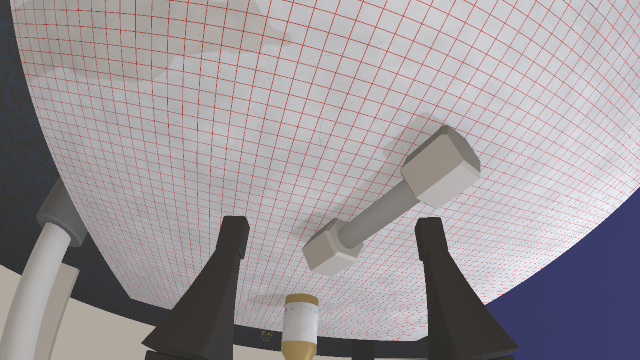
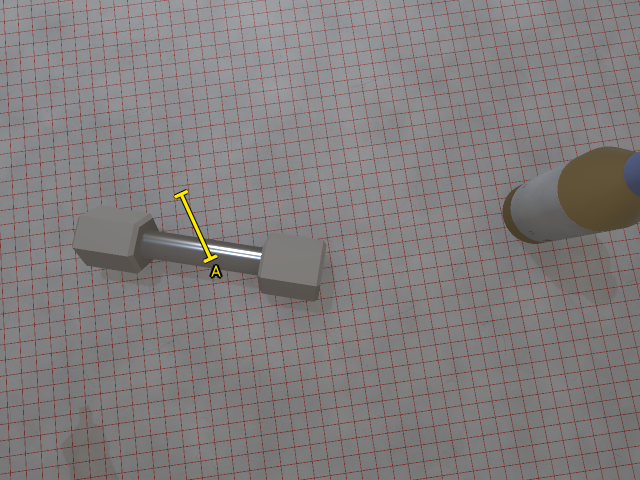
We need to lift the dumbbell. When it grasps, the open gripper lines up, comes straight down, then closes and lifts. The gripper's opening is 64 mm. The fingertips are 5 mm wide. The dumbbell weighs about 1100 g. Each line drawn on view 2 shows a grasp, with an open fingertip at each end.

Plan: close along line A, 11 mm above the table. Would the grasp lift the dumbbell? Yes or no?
No

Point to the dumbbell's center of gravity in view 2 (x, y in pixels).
(205, 252)
